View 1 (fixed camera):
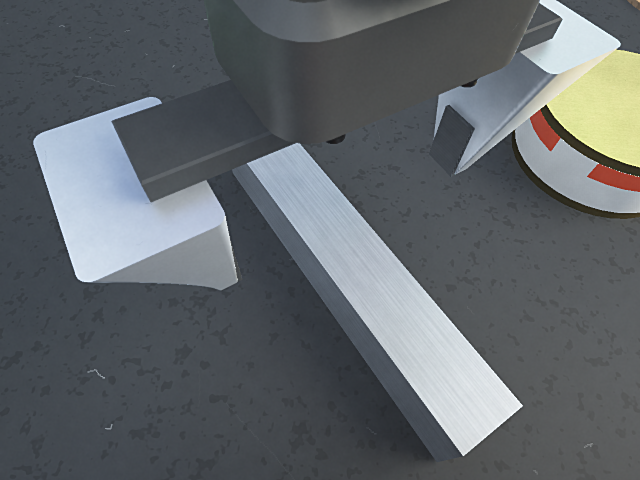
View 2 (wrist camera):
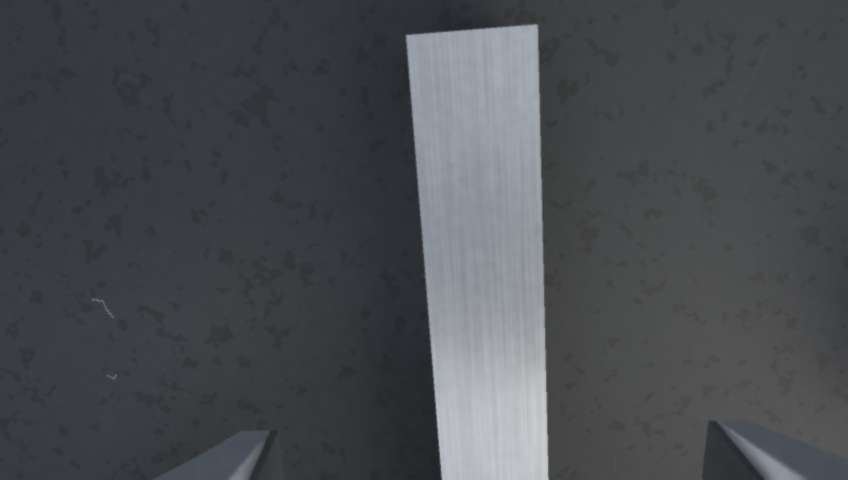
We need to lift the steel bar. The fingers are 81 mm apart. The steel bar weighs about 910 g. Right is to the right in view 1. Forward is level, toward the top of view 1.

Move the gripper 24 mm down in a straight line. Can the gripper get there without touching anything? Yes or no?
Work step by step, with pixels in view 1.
Path of the gripper's tip: (345, 210) to (340, 247)
Height above the table: 52 mm to 28 mm
Nothing is in the way.
Answer: Yes
